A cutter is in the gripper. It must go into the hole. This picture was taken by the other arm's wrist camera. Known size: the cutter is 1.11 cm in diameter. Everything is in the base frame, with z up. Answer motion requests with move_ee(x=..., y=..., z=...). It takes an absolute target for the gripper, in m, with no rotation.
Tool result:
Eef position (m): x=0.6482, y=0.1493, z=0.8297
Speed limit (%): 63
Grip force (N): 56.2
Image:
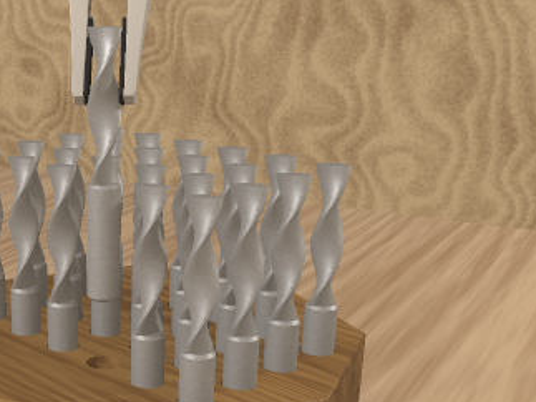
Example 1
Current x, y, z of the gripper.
x=0.6482, y=0.1493, z=0.8297

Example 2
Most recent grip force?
56.2 N

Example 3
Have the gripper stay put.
move_ee(x=0.6482, y=0.1493, z=0.8297)
